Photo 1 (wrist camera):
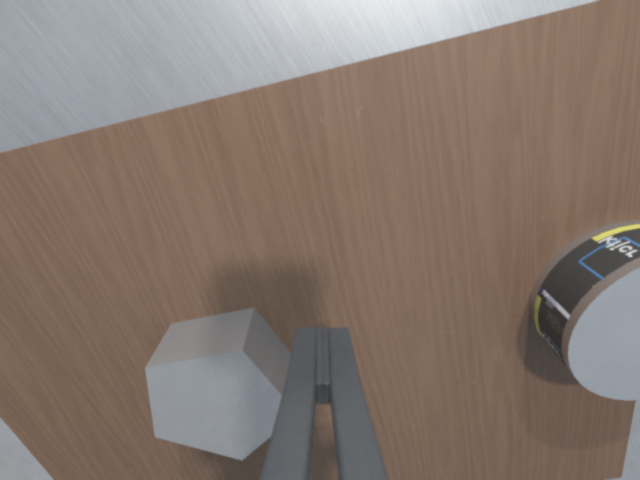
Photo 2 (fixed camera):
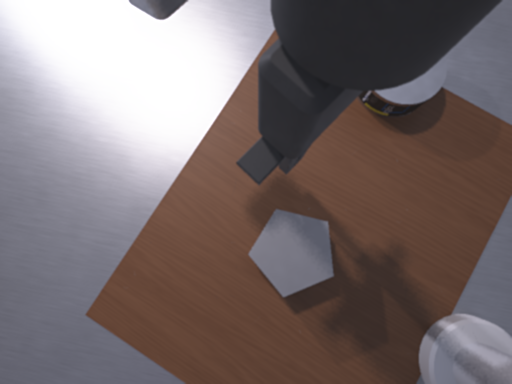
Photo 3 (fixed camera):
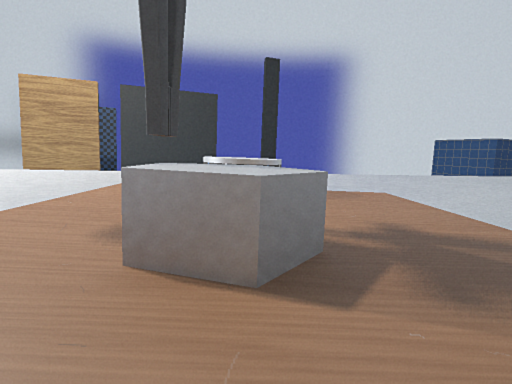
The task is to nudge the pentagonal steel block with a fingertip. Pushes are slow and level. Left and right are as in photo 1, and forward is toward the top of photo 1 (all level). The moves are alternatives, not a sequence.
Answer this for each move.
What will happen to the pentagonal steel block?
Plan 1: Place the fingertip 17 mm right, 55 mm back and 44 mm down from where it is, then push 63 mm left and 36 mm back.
It slides, and turns clockwise by about 45° (seen from above).
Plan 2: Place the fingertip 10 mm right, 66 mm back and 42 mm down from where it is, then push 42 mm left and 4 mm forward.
It slides along with almost no turn.
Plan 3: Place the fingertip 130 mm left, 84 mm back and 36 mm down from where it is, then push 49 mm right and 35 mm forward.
It slides, and turns clockwise by about 15° (seen from above).
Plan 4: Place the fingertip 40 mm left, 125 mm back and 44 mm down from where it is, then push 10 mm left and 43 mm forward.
It slides along with almost no turn.
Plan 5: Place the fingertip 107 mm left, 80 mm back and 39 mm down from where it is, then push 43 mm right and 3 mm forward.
It slides, and turns counterclockwise by about 25° (seen from above).
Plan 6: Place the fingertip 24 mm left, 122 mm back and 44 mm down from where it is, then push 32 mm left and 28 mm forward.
It slides, and turns clockwise by about 15° (seen from above).
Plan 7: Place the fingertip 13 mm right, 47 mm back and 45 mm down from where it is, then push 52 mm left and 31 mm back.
It slides, and turns clockwise by about 35° (seen from above).
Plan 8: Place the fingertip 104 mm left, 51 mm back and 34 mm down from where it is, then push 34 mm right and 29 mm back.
It slides, and turns counterclockwise by about 35° (seen from above).
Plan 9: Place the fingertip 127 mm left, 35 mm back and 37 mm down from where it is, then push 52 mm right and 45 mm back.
It slides, and turns counterclockwise by about 30° (seen from above).
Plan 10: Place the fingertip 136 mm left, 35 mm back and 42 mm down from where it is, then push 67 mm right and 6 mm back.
It slides, and turns clockwise by about 20° (seen from above).
